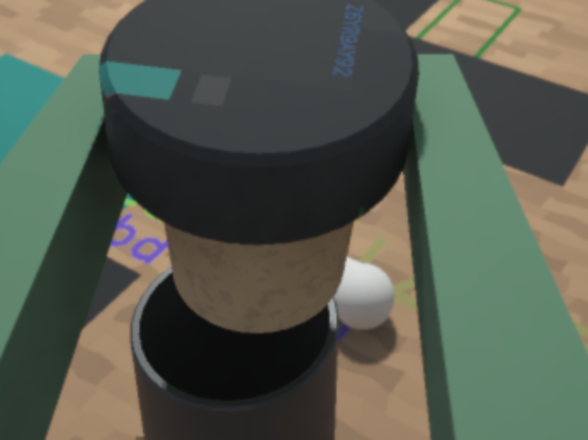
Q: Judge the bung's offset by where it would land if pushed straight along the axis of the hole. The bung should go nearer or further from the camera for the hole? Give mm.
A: Nearer, 2.3 mm.
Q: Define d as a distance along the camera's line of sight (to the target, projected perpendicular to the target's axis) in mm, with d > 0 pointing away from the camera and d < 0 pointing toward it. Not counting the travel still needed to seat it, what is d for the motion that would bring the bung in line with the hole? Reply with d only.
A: -2.3
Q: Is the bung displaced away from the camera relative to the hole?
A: Yes
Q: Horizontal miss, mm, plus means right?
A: 3.9 mm
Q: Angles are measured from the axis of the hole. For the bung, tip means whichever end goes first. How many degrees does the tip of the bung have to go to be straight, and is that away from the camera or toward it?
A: 5°, toward the camera
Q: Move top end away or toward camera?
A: away
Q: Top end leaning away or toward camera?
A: toward
